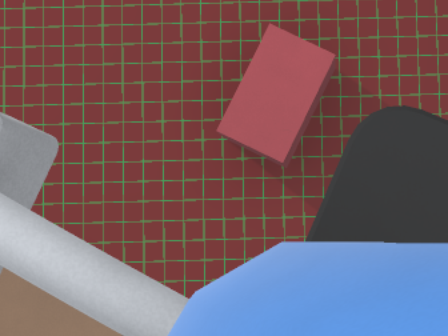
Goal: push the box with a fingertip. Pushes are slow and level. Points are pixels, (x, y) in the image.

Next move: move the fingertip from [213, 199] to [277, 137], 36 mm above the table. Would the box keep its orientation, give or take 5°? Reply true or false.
false
